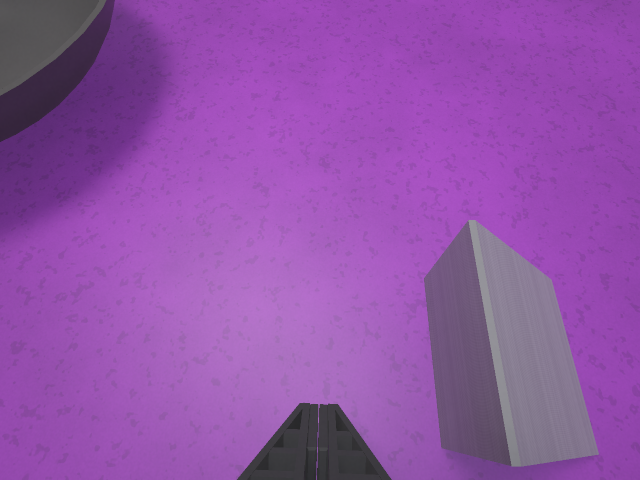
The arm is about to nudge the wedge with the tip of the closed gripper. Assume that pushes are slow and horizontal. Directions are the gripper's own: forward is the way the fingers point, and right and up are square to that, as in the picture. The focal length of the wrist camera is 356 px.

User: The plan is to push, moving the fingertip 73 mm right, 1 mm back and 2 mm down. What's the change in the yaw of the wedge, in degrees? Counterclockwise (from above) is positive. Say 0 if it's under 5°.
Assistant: 50

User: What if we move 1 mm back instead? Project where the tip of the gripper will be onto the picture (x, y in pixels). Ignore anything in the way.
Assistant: (318, 430)
